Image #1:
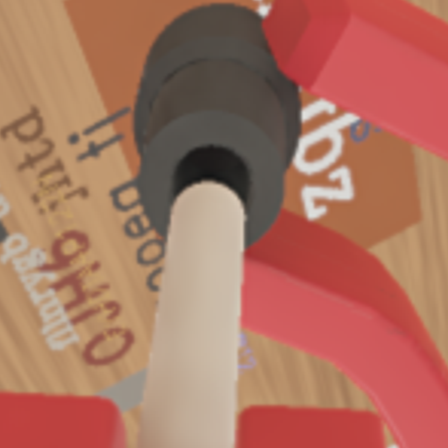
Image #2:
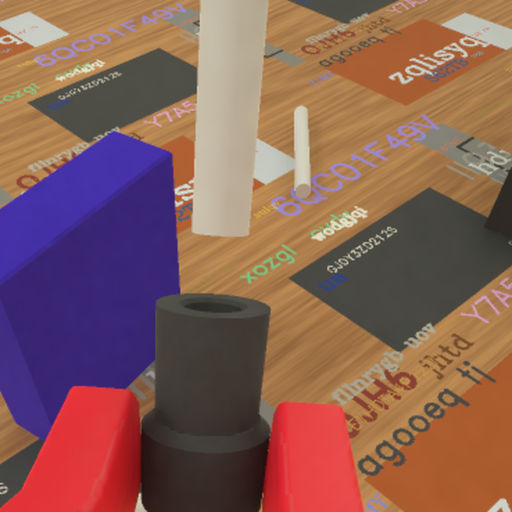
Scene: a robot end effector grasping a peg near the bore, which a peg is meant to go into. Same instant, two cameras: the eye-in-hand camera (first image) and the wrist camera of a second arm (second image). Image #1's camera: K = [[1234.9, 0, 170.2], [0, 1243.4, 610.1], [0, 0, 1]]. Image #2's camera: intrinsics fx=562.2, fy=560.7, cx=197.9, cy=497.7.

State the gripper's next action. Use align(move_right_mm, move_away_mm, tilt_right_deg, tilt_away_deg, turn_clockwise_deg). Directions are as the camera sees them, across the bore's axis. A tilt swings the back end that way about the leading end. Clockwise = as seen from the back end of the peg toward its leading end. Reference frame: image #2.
align(-0.2, -0.1, 0, 0, 0)
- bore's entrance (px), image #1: (211, 186)
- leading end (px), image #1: (207, 218)
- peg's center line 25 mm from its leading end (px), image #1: (189, 396)
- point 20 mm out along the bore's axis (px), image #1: (199, 306)
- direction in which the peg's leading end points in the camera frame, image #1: [0.07, -0.65, 0.75]
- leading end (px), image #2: (220, 233)
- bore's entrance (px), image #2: (213, 304)
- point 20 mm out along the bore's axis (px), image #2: (229, 56)
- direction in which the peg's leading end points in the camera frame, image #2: [-0.05, 0.86, 0.51]
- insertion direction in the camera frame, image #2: [-0.05, 0.86, 0.51]
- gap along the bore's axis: 6.6 mm
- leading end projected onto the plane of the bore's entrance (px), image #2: (215, 304)
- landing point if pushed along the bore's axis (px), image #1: (211, 183)
